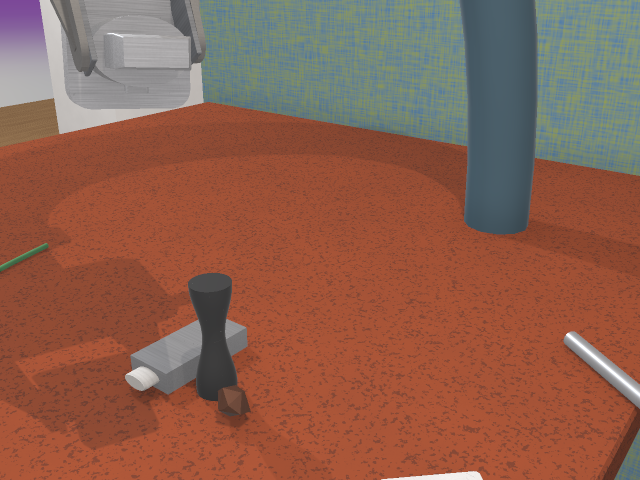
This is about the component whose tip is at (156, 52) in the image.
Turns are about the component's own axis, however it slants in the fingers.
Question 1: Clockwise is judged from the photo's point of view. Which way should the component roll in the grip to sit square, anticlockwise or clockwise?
anticlockwise
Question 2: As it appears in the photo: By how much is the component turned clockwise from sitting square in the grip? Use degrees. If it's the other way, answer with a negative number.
+5
